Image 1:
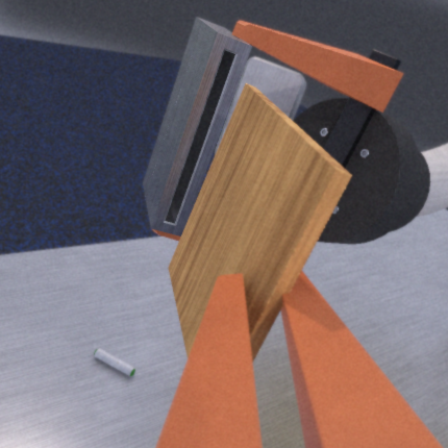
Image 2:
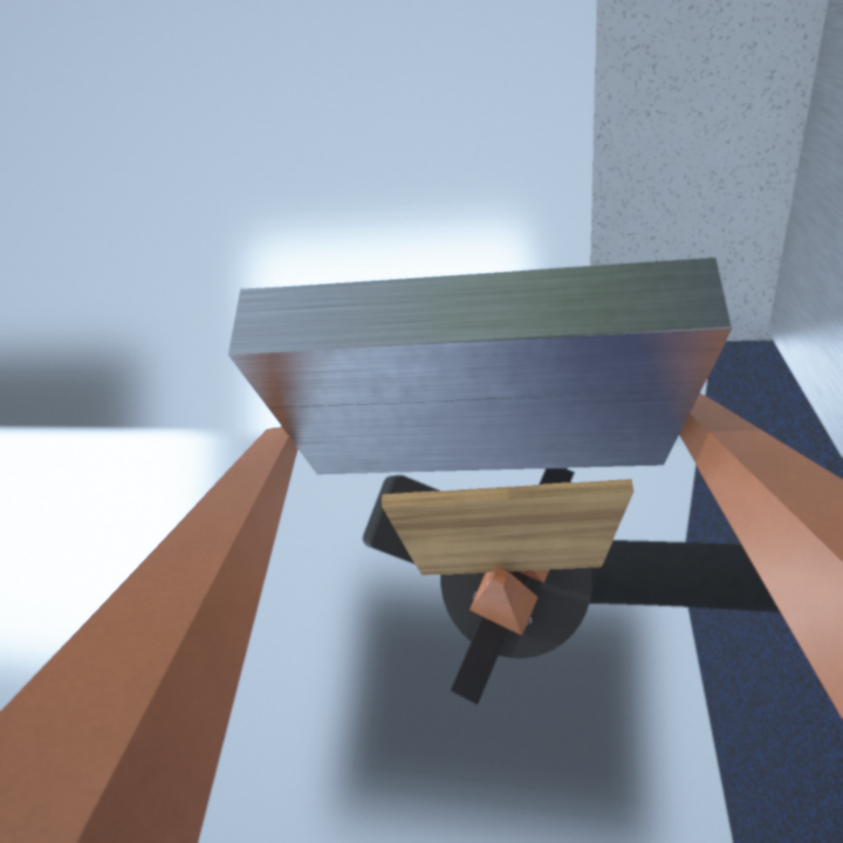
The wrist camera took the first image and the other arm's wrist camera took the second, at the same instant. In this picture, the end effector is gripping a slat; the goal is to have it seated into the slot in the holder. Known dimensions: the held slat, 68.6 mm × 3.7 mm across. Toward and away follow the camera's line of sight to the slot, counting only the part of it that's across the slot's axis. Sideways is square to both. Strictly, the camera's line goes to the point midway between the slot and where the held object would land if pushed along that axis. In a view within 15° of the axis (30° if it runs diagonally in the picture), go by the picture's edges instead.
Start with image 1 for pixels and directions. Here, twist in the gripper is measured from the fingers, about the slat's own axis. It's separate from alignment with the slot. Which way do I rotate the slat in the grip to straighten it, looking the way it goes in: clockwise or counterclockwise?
counterclockwise
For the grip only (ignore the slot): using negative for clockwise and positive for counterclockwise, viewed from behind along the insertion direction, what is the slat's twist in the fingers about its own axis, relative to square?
-28°
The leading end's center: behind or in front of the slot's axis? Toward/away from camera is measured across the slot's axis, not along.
behind
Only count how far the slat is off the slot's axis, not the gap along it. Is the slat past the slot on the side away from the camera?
Yes
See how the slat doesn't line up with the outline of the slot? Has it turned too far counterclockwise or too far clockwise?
clockwise
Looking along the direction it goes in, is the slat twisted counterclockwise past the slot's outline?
No.
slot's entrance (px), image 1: (198, 143)
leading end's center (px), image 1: (209, 183)
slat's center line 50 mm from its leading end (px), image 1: (239, 249)
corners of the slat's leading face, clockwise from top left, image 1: (245, 82), (255, 87), (177, 270), (168, 267)
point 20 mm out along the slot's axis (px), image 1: (206, 159)
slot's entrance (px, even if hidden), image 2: (483, 443)
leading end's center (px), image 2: (504, 492)
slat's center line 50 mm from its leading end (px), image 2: (508, 543)
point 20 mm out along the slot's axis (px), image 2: (487, 475)
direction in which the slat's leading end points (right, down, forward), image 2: [-0.14, -0.44, -0.89]
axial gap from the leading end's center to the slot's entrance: 32.9 mm
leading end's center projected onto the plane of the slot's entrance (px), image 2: (501, 443)
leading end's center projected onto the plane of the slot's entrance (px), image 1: (195, 153)
